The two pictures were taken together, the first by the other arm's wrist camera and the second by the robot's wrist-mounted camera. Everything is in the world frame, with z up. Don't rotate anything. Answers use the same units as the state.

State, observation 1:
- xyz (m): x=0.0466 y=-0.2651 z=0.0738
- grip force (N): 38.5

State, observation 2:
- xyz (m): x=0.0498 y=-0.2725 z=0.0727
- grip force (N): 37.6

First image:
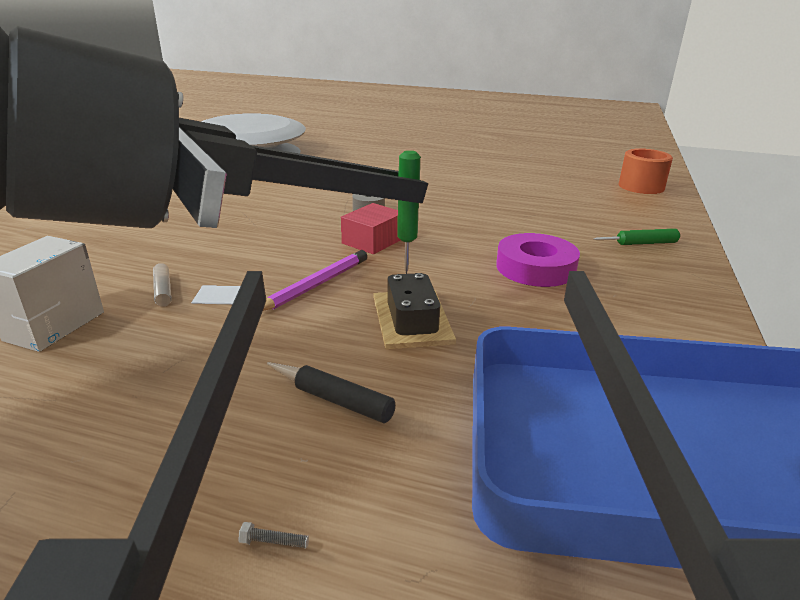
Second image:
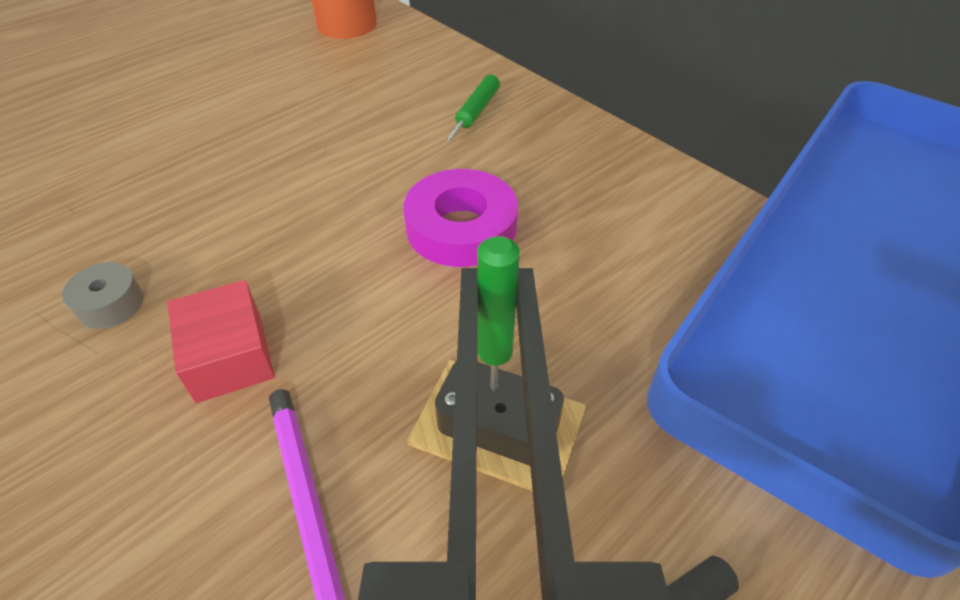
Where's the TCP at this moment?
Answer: x=0.0498 y=-0.2725 z=0.0727
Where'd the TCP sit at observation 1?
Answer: x=0.0466 y=-0.2651 z=0.0738
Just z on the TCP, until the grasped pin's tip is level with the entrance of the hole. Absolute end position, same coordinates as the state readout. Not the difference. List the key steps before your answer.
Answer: Now at x=0.0498 y=-0.2725 z=0.0727
Move by x=0.0000 y=0.0000 z=-0.0097
x: 0.0498 + 0.0000 = 0.0498
y: -0.2725 + 0.0000 = -0.2725
z: 0.0727 - 0.0097 = 0.0630
Answer: x=0.0498 y=-0.2725 z=0.0630
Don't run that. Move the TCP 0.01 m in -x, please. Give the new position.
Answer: x=0.0398 y=-0.2725 z=0.0727
